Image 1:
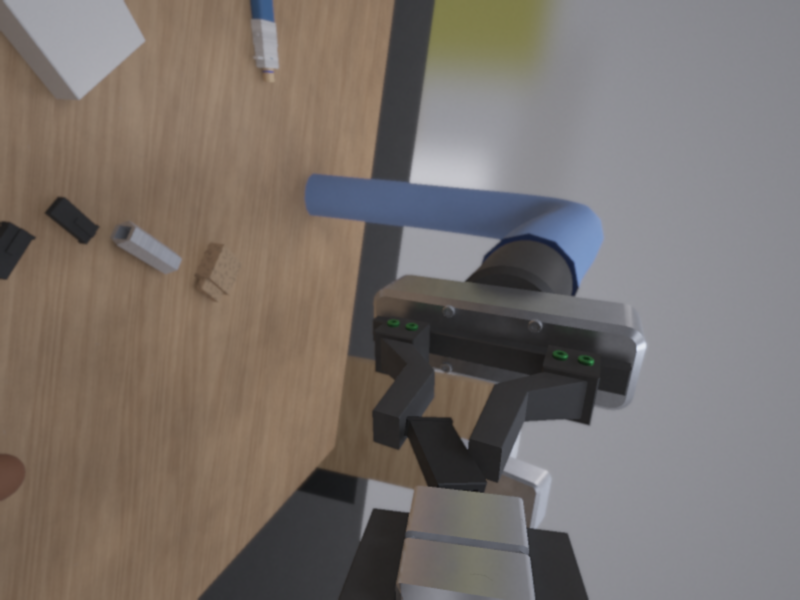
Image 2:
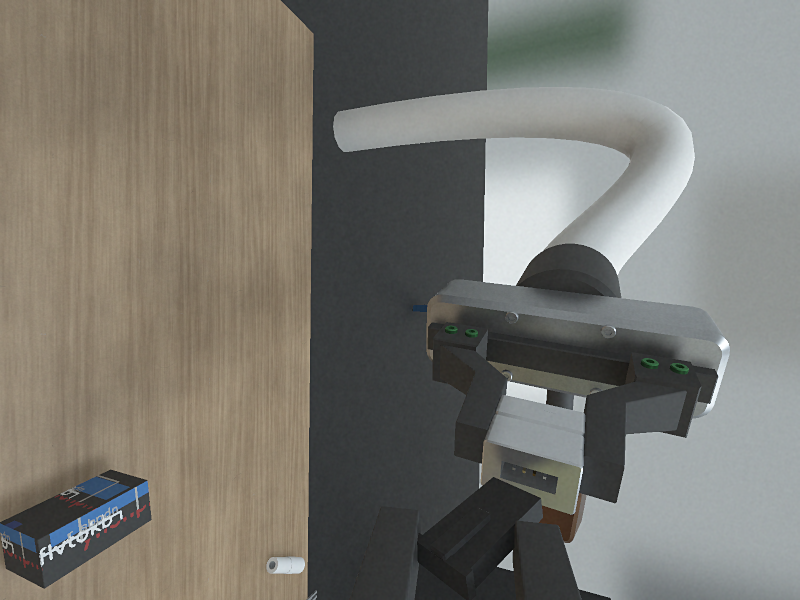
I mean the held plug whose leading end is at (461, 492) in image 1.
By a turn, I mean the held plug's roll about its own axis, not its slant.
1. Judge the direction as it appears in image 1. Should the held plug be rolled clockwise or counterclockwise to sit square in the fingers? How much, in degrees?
Counterclockwise, 10 degrees

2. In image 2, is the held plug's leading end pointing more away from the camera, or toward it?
Away

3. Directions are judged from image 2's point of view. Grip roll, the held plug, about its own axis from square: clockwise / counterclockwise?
Counterclockwise

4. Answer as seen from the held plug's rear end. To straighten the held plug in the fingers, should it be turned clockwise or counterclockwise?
Clockwise

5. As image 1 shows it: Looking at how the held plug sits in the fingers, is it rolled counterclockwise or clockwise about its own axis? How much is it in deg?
Clockwise, 10 degrees
